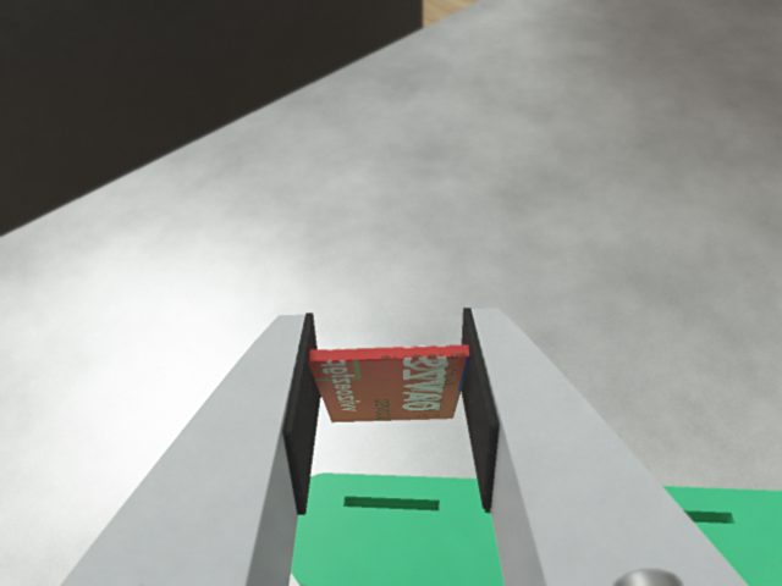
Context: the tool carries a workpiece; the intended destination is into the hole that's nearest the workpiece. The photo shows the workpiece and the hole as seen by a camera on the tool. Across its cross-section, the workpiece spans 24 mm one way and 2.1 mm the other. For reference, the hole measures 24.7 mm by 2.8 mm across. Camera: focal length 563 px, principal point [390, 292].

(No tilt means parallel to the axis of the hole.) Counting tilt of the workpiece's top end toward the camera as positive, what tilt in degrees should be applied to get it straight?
-11°
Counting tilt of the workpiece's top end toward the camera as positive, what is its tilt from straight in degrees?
11°
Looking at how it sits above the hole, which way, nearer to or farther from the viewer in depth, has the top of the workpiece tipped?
Toward the viewer
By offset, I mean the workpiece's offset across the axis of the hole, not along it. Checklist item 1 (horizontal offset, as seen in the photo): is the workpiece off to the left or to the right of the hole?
Right
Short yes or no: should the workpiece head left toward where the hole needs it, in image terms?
Yes
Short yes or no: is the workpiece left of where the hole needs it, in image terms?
No
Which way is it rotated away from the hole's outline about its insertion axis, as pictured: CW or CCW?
CCW
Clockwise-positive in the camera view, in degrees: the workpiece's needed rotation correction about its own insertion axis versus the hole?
5°
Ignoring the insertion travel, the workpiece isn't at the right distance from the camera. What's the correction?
Bring it closer to the camera.
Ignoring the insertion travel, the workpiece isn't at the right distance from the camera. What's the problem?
It's too far from the camera.
